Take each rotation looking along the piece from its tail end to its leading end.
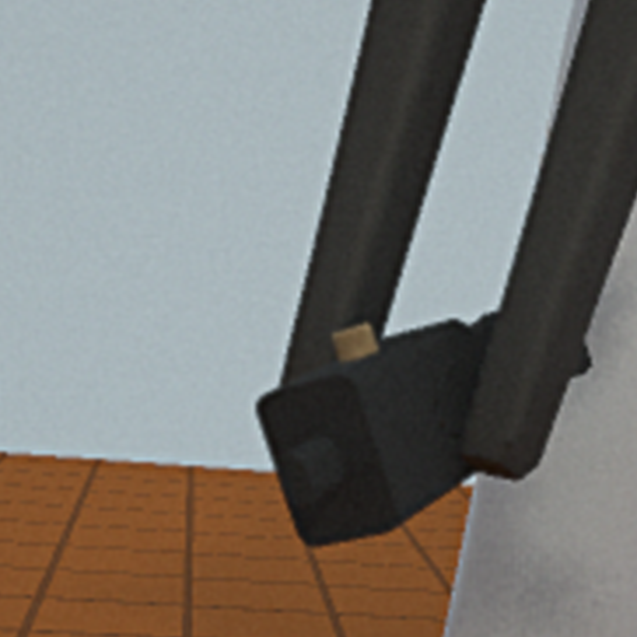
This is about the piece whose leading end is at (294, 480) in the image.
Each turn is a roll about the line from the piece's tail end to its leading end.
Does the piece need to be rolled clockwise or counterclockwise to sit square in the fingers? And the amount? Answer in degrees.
Counterclockwise, 22.7 degrees

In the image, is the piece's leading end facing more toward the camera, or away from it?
Toward
